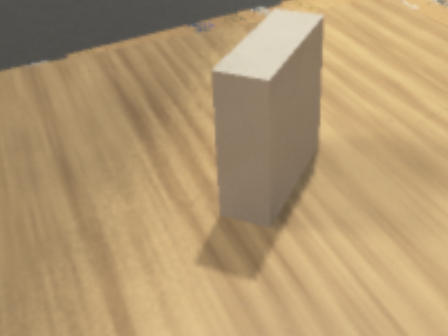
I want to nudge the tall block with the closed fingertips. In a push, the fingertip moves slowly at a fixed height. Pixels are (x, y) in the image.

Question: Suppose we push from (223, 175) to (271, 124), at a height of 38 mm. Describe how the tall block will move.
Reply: It slides, and turns counterclockwise by about 10° (seen from above).
